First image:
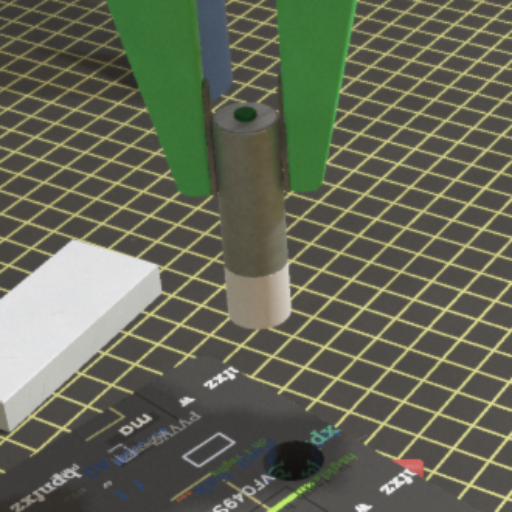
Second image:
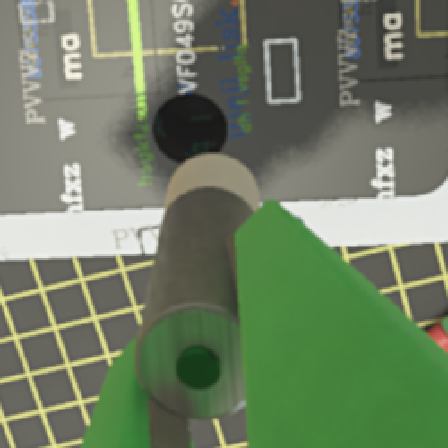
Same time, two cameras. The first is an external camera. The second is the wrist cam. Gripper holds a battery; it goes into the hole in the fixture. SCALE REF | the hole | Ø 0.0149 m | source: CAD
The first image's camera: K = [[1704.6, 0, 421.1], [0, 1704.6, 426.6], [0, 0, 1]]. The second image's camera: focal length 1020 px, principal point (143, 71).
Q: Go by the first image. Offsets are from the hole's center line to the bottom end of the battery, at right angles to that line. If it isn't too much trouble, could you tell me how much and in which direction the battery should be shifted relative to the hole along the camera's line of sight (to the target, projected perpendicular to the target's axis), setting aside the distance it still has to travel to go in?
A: 3.8 mm toward the camera

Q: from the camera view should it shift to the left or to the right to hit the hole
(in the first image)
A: to the right

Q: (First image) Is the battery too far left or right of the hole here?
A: left
